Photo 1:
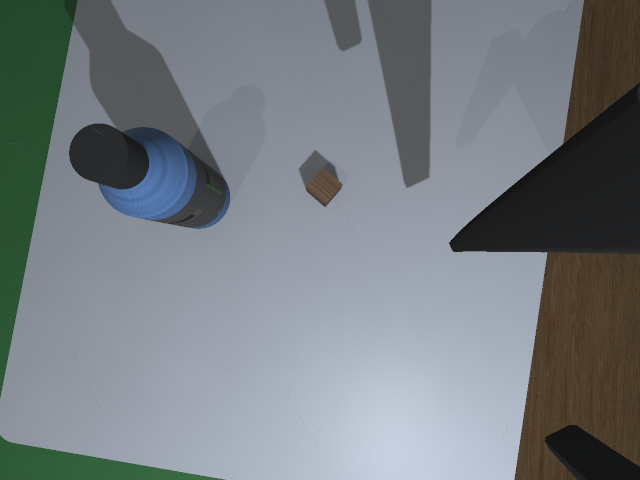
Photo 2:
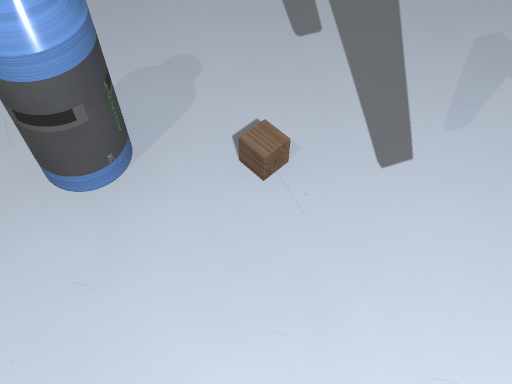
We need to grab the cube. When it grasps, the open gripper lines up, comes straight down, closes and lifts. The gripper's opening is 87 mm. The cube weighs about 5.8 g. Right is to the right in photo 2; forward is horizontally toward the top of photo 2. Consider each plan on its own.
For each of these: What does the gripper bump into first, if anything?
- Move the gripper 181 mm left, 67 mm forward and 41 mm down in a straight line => The bottle
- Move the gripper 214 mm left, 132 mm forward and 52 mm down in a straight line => The bottle
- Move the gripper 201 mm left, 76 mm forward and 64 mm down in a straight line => The bottle
